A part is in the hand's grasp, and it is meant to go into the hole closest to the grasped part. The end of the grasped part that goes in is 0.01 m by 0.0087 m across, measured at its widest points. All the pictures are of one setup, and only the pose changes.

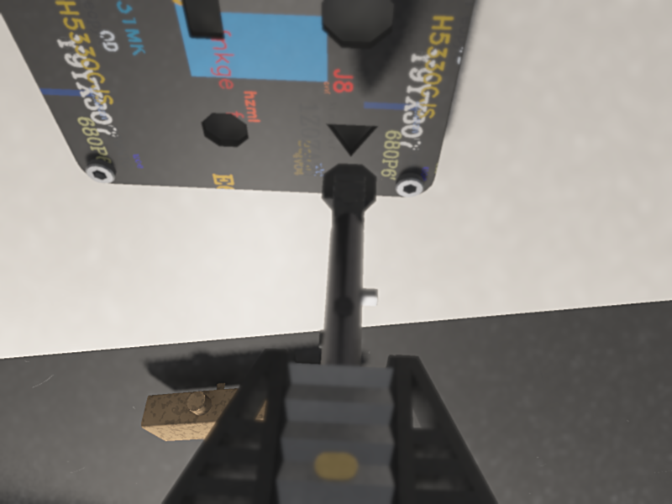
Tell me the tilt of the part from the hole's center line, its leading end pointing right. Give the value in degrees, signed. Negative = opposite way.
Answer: 0
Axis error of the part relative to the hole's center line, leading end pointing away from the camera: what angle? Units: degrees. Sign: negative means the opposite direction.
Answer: 0
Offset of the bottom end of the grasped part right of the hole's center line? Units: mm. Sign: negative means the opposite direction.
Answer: 0.0
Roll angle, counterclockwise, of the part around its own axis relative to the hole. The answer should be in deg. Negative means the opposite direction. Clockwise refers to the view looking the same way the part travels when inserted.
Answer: 0
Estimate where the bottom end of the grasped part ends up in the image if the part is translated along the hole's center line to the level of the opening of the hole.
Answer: [351, 136]
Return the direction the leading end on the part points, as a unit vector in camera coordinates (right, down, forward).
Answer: [0.05, -0.82, 0.57]
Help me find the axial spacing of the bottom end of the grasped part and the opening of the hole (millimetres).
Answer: 9.0

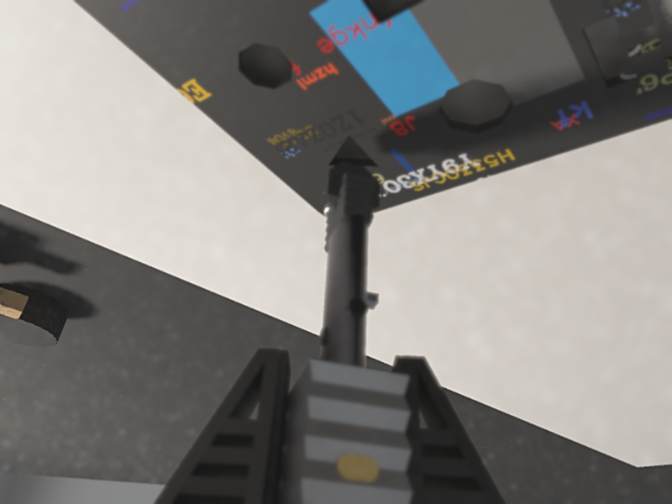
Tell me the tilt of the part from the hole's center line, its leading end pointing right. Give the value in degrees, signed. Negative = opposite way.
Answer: -4
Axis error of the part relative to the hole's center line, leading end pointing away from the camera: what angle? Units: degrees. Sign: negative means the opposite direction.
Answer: +4
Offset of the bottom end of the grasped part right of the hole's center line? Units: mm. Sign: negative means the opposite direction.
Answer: +0.2
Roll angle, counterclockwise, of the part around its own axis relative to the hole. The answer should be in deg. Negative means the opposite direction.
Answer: +37
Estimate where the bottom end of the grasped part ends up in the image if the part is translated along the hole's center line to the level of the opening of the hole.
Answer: [353, 151]
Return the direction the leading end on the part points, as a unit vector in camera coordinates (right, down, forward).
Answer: [0.05, -0.82, 0.57]
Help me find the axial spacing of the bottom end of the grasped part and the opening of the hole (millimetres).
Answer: 4.4
